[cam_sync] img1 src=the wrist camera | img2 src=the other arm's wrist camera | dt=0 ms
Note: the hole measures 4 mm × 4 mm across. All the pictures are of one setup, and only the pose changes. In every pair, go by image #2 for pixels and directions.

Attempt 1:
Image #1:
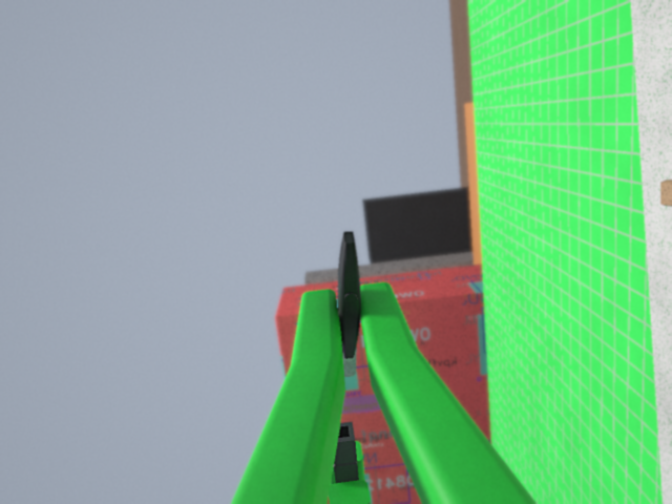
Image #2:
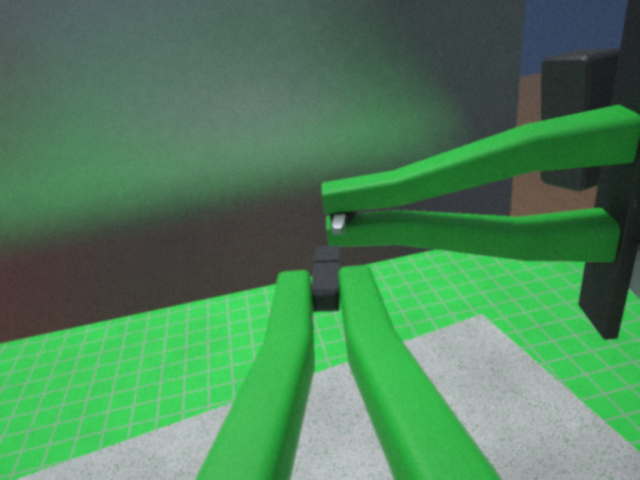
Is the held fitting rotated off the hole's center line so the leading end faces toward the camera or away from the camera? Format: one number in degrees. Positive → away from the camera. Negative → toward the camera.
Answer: -3

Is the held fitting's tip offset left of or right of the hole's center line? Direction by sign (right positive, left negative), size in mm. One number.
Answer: 2.4

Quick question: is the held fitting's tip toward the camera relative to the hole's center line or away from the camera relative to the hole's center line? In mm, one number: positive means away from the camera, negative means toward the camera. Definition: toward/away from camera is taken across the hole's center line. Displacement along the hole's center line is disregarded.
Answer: 2.9

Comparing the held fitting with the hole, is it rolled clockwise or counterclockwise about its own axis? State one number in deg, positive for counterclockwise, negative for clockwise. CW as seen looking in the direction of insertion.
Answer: -2

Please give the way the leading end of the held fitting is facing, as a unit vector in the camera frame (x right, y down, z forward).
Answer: [-0.13, 0.40, -0.91]

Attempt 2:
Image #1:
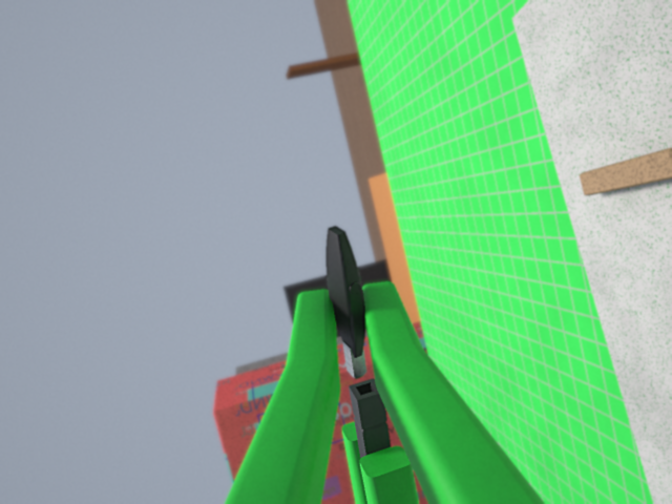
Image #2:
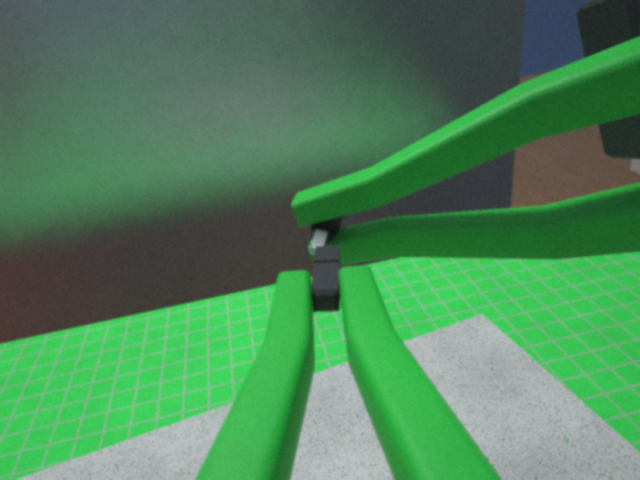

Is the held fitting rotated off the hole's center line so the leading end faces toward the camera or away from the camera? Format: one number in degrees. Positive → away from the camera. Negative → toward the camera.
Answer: 2

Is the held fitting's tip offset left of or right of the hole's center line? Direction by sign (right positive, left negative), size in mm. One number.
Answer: -3.8

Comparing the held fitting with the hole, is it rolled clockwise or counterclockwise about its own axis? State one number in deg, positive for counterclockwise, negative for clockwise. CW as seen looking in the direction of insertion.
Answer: 11

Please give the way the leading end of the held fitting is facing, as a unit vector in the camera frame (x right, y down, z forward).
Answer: [-0.16, 0.47, -0.87]
